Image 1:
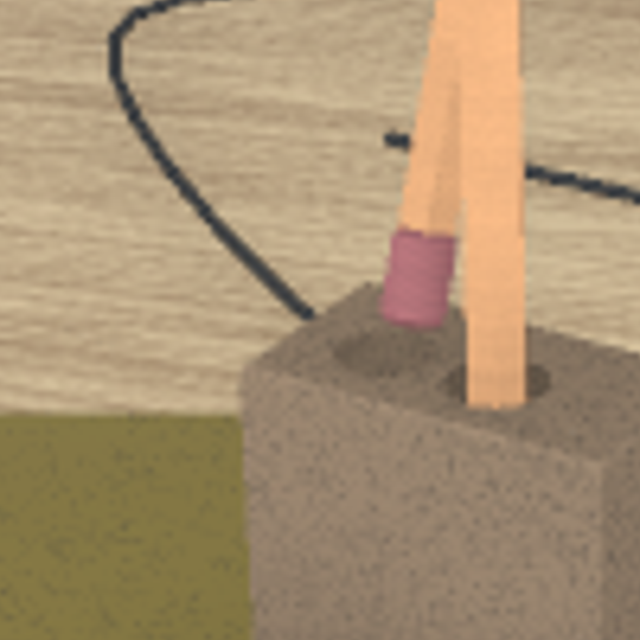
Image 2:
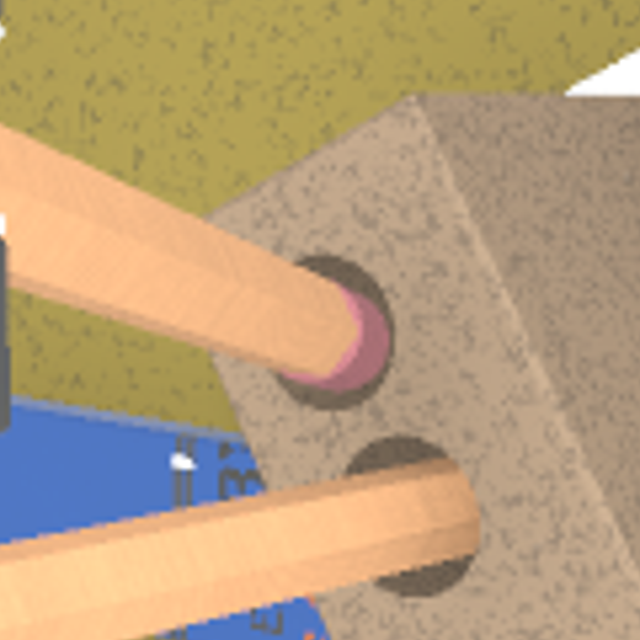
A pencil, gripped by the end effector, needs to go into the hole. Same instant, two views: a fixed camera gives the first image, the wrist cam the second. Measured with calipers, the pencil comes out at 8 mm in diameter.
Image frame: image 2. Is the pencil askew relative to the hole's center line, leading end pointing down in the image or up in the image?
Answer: Down
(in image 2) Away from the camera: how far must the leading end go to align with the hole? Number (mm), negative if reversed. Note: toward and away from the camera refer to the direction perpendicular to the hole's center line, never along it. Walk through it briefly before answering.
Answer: Image 2: leading end at [340, 341], hole at [325, 332]
Image 1: leading end at [410, 325], hole at [386, 353]
Let g be the gap along the axis, d the offset away from image 2's camera, and s the offset downward in image 2
s ≈ 0.8 mm
In image 2 it looks -1.1 mm out along the axis: 0.53 g + 0.85 d = -1.1
In image 1 it looks 3.3 mm out along the axis: 0.89 g - 0.27 d - 0.36 s = 3.3
Solving: g = 3.1 mm, d = -3.2 mm
=> 3.2
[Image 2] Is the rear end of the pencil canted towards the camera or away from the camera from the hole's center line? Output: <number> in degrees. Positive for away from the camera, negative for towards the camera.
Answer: -20
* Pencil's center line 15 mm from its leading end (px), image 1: [431, 202]
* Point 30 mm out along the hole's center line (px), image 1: [378, 124]
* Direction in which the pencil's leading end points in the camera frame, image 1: [-0.17, 0.97, 0.17]
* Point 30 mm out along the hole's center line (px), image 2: [102, 359]
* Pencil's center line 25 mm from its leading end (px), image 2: [262, 310]
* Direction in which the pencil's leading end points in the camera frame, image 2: [0.42, 0.19, 0.89]
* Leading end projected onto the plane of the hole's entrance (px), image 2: [361, 338]
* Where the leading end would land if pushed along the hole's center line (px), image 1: [411, 347]
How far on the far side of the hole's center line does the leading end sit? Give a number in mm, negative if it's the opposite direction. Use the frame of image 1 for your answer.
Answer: 1.3
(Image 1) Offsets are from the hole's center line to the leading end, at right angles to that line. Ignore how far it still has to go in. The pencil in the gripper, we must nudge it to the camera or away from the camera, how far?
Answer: To the camera, 1.3 mm.
